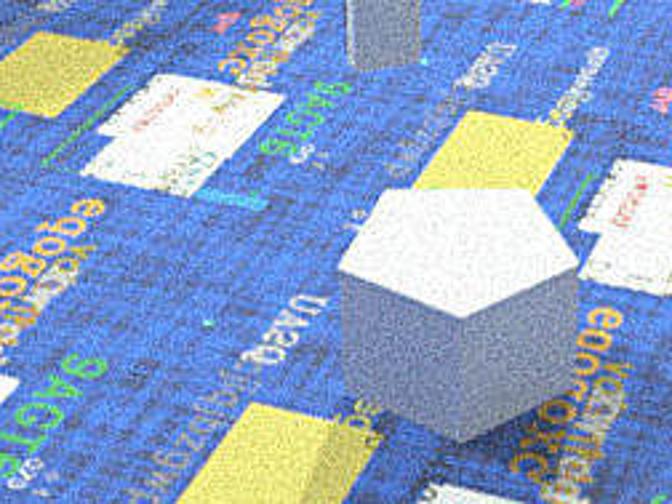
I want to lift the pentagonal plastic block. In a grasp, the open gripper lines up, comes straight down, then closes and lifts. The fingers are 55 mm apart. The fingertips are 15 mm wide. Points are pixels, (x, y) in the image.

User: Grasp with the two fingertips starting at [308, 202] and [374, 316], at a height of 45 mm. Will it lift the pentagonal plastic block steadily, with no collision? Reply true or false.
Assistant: false
